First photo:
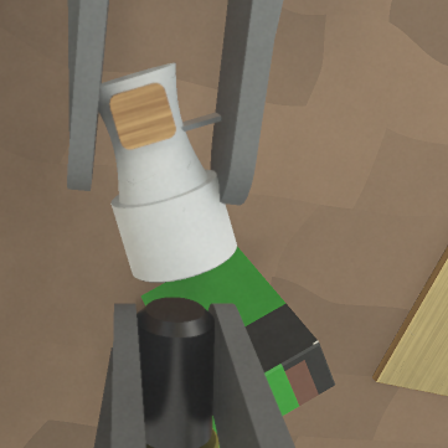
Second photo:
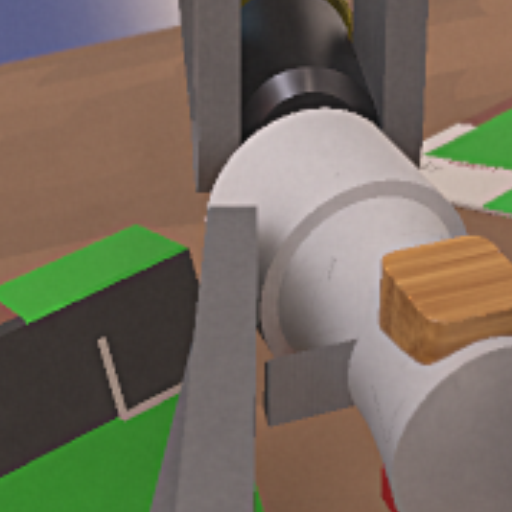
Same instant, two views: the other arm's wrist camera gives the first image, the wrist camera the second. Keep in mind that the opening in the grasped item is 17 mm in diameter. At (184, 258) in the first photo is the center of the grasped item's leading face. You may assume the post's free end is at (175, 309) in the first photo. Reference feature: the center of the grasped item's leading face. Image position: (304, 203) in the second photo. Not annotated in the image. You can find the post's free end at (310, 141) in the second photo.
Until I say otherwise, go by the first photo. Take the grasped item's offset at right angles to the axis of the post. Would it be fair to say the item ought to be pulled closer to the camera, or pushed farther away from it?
pulled

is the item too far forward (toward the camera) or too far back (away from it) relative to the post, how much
too far back, 2 mm

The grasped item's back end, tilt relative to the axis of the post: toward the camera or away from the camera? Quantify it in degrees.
0 degrees

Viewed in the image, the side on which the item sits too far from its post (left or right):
Right

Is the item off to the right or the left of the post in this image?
The right
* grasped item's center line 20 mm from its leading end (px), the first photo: (156, 164)
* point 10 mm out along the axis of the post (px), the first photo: (175, 260)
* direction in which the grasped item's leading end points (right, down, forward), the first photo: [0.29, 0.95, 0.09]
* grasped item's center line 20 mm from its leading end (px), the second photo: (391, 315)
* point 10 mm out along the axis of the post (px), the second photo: (323, 187)
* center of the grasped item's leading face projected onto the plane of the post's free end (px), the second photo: (293, 157)
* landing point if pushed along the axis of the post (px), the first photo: (183, 305)

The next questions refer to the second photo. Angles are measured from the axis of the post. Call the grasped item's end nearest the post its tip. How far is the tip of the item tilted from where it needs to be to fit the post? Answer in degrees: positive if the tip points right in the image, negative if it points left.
-16°

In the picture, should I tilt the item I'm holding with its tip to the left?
No
